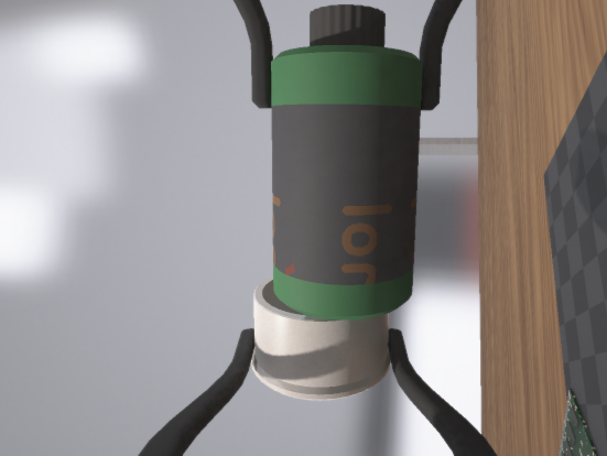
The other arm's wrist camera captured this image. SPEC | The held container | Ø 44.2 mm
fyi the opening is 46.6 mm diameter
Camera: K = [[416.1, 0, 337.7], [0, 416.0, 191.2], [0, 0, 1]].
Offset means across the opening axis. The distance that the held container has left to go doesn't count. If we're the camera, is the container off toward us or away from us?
toward us

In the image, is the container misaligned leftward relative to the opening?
No

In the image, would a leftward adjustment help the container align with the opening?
Yes
